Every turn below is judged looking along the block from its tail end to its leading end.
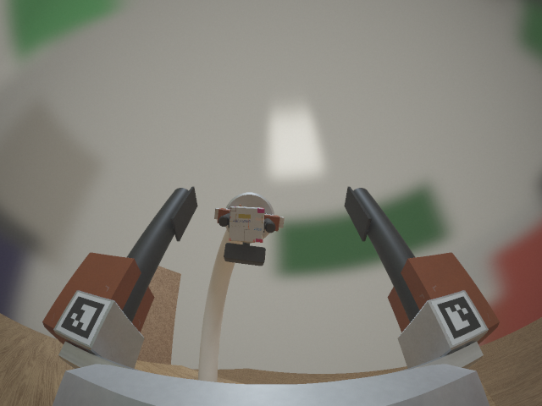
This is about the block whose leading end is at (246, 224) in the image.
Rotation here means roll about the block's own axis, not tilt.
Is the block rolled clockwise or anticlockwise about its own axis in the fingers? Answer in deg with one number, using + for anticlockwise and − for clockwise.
-4
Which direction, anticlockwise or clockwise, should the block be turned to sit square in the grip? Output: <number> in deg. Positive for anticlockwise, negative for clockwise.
4
